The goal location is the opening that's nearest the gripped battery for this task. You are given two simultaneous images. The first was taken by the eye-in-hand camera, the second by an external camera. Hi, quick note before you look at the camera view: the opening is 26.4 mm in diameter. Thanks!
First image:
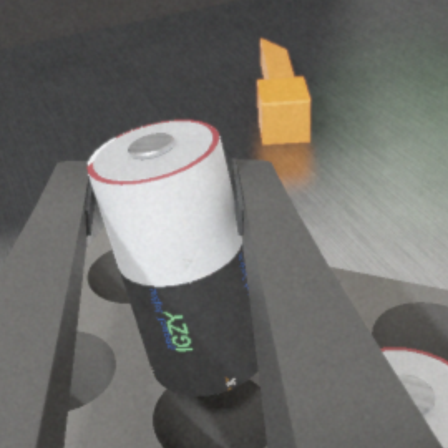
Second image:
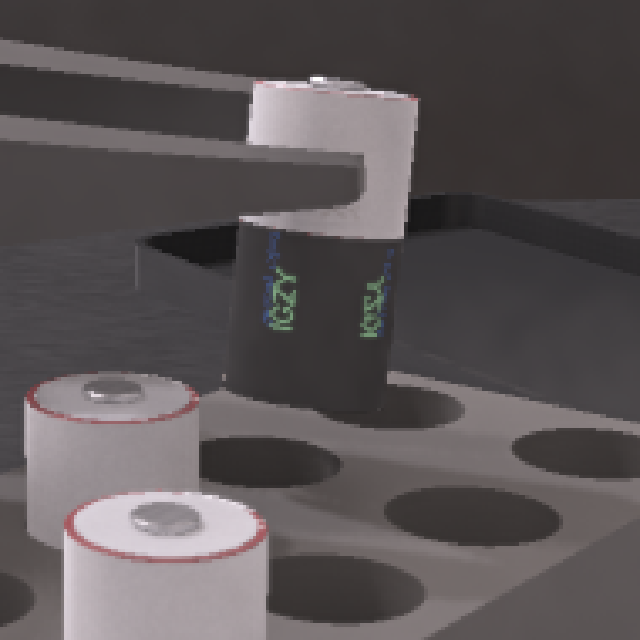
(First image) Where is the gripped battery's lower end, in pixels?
(209, 353)
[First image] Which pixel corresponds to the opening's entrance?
(213, 416)
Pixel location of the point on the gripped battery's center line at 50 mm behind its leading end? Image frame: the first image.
(152, 149)
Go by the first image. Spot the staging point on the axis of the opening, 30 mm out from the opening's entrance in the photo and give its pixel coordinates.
(204, 307)
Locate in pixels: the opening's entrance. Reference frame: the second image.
(259, 461)
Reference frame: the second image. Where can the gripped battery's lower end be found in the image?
(302, 397)
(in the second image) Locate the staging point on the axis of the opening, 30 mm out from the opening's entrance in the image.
(261, 282)
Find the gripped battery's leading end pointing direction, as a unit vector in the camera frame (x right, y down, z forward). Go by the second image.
[-0.10, 0.99, 0.06]
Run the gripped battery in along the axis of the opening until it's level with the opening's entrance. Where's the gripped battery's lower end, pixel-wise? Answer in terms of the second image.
(301, 465)
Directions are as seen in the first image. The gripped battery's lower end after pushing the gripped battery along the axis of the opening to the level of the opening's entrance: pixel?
(212, 392)
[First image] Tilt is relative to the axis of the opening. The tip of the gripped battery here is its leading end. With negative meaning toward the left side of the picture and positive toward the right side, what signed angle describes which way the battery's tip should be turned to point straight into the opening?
-9°
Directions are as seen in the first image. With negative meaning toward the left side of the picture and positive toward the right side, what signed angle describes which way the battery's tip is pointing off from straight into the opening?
+9°
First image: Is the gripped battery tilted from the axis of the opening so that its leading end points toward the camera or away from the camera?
toward
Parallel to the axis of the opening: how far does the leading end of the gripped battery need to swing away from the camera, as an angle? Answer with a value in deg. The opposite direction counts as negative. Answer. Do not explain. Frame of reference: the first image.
4
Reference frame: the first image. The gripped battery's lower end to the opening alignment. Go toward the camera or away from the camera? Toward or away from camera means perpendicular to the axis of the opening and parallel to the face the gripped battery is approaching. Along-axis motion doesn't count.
toward
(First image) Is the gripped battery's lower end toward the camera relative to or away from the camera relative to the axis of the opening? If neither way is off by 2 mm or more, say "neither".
away
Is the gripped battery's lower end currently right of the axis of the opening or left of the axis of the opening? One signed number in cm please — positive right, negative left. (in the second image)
0.67
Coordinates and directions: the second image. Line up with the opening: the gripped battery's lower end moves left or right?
left
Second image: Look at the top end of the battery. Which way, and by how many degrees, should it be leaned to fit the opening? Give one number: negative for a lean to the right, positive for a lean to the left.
+5°
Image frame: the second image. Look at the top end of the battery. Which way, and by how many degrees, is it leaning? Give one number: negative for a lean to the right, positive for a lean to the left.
-5°
